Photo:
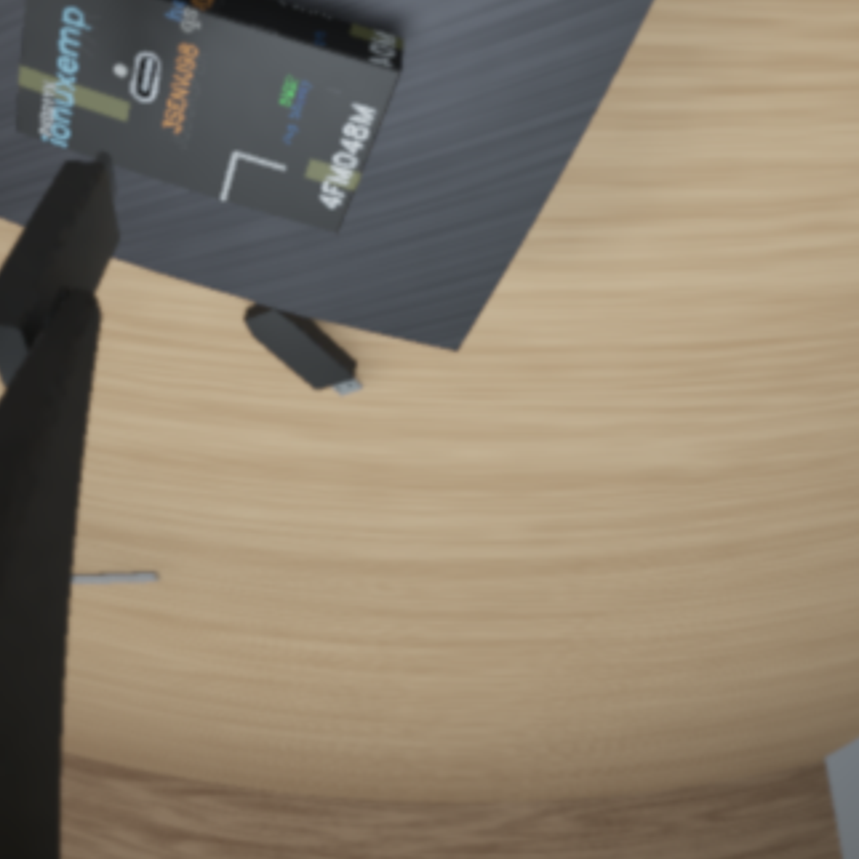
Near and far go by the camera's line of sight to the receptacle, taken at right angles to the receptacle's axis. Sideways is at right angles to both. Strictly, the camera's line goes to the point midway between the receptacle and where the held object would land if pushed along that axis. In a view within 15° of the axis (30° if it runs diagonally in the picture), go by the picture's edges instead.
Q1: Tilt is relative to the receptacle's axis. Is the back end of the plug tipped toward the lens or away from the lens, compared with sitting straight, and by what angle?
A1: Toward the lens, 7°
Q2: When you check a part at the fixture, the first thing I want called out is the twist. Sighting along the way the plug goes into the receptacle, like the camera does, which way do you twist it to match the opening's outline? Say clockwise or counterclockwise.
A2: clockwise
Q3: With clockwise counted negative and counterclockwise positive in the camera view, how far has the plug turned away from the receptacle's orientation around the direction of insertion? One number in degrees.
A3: +18°
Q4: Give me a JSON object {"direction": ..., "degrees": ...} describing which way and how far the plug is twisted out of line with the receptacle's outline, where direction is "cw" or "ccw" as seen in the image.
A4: {"direction": "ccw", "degrees": 18}
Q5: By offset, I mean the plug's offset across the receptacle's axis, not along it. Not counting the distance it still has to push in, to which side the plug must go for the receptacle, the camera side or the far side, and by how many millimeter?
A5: To the camera side, 4.9 mm.
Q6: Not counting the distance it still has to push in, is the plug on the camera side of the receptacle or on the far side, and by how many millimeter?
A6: On the far side, 4.9 mm.
